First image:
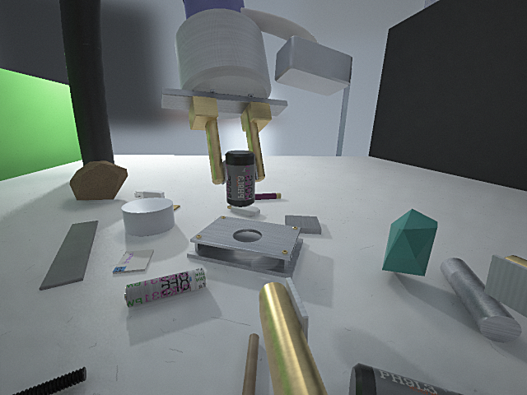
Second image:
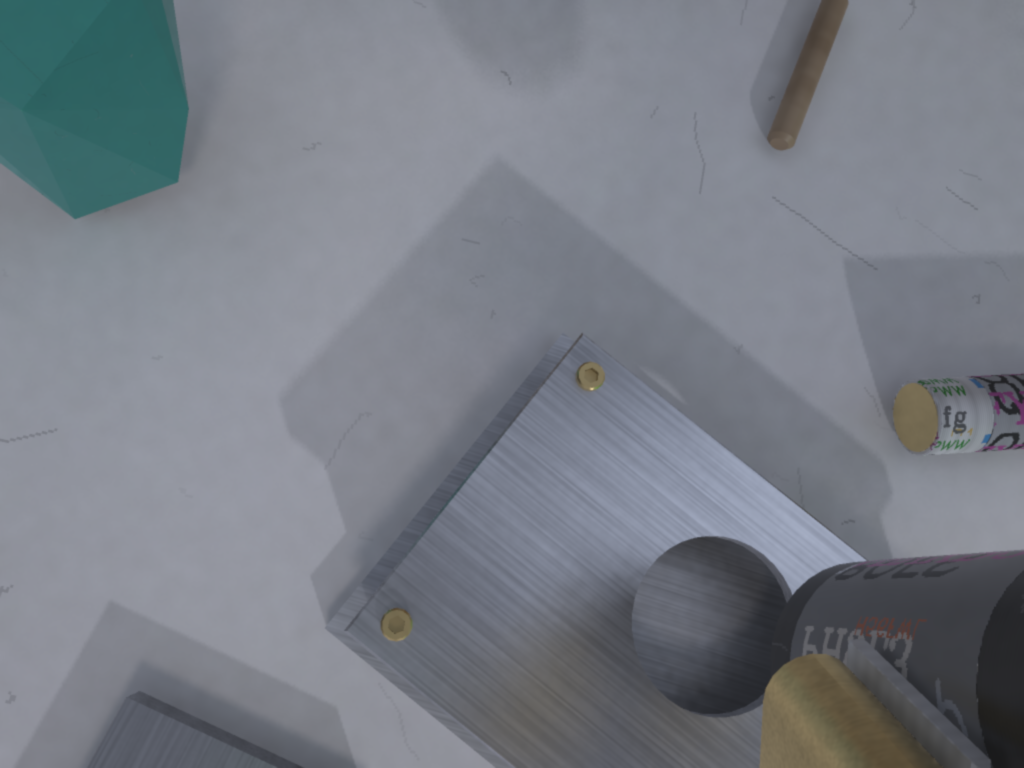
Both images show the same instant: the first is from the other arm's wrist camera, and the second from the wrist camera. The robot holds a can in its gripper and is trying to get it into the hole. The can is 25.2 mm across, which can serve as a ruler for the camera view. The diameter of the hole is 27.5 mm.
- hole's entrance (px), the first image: (247, 235)
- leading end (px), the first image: (240, 202)
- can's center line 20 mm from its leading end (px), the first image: (240, 181)
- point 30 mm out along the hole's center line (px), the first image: (247, 205)
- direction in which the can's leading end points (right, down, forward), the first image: [-0.02, 0.94, 0.33]
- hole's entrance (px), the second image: (716, 624)
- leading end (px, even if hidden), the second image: (861, 669)
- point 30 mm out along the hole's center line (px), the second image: (810, 641)
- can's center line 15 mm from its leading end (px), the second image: (943, 682)
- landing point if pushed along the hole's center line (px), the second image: (750, 645)
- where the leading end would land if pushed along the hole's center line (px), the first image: (240, 234)
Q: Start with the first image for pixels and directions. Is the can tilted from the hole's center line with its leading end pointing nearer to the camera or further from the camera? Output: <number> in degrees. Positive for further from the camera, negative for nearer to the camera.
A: 2
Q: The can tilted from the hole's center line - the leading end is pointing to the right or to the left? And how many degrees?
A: 1° right
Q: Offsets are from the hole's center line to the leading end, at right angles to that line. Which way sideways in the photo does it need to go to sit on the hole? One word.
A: right
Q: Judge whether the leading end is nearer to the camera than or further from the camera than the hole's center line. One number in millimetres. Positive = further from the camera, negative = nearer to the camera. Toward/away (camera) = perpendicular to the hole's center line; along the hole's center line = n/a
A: 1.5
